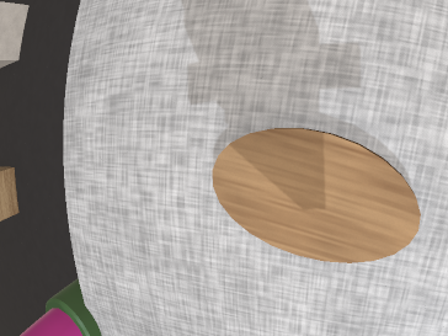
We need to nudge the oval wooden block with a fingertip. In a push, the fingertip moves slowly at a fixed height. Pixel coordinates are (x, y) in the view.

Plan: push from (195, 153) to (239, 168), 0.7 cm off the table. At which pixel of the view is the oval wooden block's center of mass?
(313, 195)

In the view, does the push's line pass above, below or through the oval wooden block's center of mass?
Through it

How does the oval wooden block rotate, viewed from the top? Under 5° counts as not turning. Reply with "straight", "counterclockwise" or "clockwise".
straight
